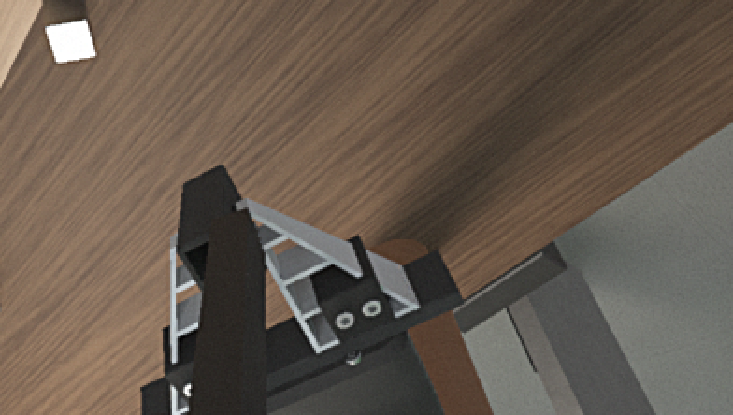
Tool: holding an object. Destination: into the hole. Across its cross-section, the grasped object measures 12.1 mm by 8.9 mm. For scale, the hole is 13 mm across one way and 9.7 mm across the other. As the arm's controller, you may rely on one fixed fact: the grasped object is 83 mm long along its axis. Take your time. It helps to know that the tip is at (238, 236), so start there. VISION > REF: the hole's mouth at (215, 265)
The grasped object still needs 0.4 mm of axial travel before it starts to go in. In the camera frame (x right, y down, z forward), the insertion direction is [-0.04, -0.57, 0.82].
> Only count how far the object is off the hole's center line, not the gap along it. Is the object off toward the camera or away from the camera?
toward the camera
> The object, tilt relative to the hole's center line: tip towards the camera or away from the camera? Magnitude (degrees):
1° towards
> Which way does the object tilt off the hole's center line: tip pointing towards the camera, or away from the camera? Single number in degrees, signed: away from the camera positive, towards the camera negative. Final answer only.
-1
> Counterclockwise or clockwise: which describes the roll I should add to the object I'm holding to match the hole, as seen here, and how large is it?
Counterclockwise, 8°.
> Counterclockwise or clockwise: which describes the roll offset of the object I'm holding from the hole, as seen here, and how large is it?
Clockwise, 8°.
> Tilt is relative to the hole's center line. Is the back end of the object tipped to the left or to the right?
left
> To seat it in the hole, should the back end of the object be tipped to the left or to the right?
right
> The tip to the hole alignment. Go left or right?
left
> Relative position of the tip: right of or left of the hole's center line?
right
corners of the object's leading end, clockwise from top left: (211, 219), (247, 207), (265, 252), (230, 263)
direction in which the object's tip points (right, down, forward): [0.01, -0.59, 0.81]
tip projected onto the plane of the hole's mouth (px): (238, 235)
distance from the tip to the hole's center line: 1.0 cm
